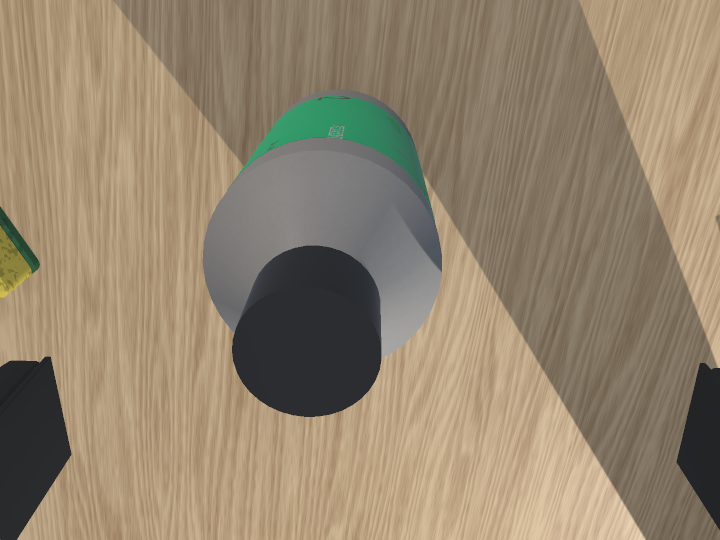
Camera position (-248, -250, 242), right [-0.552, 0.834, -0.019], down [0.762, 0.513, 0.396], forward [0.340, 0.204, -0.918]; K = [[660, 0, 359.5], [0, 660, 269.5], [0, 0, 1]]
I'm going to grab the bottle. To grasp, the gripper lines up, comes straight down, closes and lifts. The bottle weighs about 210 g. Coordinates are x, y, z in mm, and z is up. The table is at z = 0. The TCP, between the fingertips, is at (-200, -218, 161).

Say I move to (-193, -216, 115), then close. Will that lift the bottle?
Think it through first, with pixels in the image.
Open fingertips: (150, 310) and (576, 314)
Their height above the table: 115 mm
Way in: clear.
The fingers overlap it by 21 mm from their tips.
Width at the pads: 29 mm
Once gripped, the pads press on it head-on.
Weight: about 210 g
Center of mass: (331, 217), 1 mm horizontally from the middle of where it's gripped
The pads can hold that.
Answer: Yes
